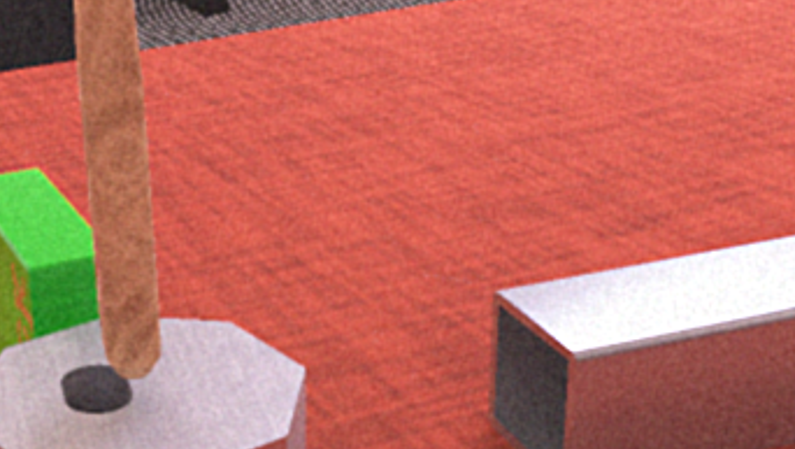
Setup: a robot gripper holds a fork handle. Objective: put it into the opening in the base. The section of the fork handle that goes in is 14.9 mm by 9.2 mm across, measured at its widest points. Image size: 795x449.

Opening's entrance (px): [96, 388]
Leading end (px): [133, 364]
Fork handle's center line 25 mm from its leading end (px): [122, 231]
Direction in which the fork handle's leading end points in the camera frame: [0.07, 0.88, 0.47]
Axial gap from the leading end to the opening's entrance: 3.6 mm
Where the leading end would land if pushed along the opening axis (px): [134, 383]
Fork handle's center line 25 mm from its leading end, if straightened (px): [124, 223]

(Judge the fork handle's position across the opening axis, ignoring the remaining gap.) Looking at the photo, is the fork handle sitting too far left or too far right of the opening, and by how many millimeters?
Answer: Too far right, 6.3 mm

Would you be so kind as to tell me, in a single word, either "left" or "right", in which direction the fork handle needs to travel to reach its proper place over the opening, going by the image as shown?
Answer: left

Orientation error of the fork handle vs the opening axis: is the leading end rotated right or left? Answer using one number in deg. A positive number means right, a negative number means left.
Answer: 1

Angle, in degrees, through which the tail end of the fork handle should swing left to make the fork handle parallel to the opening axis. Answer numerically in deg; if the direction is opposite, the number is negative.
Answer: -1

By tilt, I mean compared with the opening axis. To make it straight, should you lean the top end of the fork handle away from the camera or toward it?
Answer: away

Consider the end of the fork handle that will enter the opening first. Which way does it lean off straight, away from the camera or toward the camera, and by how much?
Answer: Away from the camera, 6°
